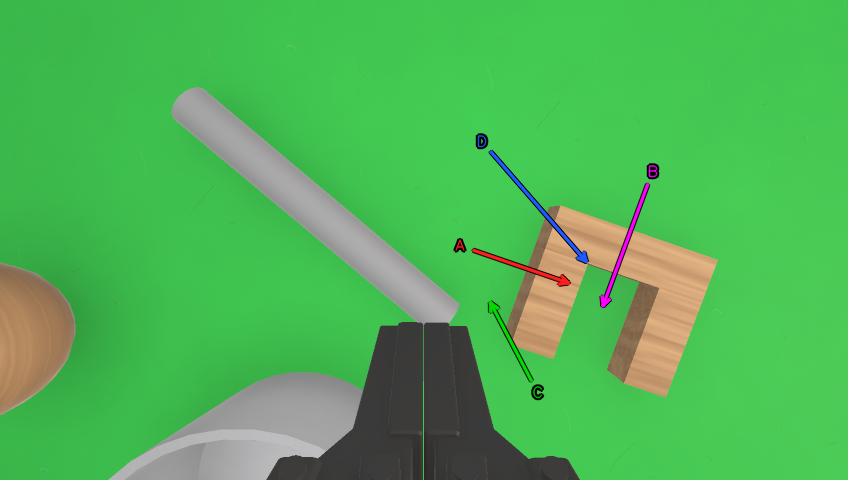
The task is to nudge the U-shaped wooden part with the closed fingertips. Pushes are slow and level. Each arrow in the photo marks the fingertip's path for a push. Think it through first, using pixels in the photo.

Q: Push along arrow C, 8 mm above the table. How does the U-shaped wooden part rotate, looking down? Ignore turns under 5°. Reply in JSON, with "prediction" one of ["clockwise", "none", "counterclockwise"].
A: Center of mass: [608, 289]
Path: [531, 380] to [490, 302]
Looking along the push, its line passes 53 mm left of the center of mass.
Pushing on the left turns it clockwise.
Answer: {"prediction": "clockwise"}
